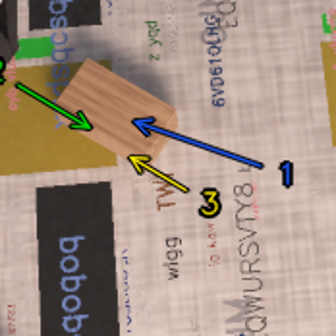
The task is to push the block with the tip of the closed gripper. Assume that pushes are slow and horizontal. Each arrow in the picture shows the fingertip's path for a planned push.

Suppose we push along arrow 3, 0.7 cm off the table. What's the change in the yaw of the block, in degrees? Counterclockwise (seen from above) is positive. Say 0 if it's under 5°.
-9
